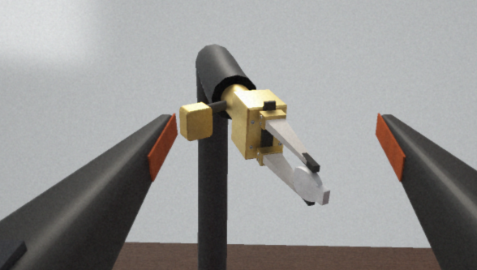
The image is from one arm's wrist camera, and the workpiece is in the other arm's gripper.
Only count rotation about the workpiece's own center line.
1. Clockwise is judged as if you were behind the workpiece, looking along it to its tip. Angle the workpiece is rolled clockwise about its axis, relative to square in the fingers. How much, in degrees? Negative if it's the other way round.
0

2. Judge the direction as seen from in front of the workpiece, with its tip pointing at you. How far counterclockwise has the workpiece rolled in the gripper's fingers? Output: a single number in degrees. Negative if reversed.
0
